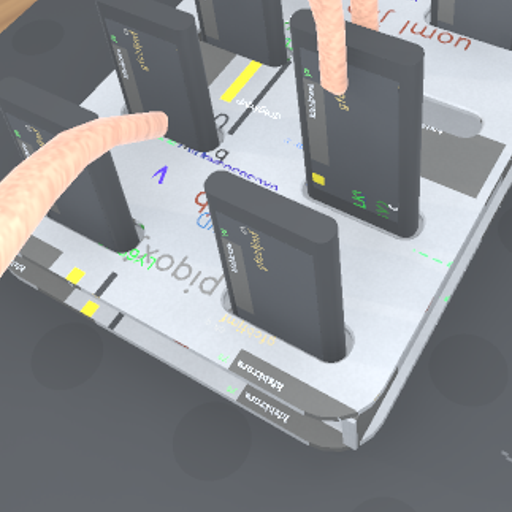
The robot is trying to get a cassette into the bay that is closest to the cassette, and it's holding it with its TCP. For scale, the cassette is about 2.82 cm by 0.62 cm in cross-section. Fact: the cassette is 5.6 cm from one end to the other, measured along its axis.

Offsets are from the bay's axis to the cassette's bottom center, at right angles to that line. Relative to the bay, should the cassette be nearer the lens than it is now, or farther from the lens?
Farther

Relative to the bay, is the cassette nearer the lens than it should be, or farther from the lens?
Nearer

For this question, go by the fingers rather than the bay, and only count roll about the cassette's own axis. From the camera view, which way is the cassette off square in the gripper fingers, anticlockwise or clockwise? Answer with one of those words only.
anticlockwise
